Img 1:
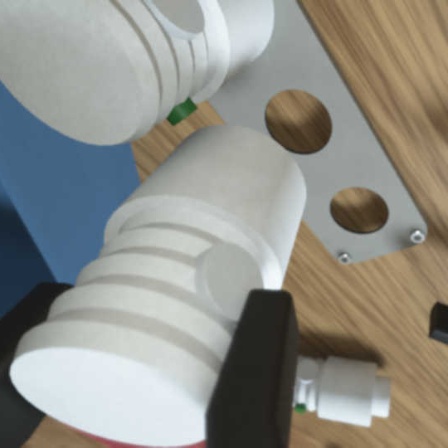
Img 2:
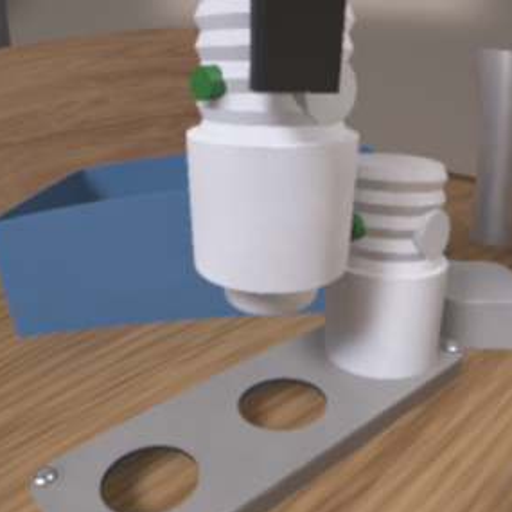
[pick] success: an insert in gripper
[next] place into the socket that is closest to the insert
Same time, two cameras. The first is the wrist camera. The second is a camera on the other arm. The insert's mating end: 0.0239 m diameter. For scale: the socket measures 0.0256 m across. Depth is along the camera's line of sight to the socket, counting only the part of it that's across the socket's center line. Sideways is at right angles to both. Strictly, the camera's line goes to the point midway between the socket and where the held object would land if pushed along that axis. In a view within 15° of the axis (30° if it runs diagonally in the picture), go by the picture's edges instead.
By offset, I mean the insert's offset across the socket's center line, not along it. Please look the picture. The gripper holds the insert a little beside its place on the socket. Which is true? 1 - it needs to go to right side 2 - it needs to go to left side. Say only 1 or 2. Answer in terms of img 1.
1
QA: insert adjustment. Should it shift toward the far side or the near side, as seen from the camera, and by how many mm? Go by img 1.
Near side, 4.3 mm
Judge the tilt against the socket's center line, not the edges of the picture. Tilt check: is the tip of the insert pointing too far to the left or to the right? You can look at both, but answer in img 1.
left
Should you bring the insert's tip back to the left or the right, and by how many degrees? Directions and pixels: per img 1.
The right, 3°
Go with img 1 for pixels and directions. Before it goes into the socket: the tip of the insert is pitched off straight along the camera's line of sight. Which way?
Away from the lens
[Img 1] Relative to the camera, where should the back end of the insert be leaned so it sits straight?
Away from the camera
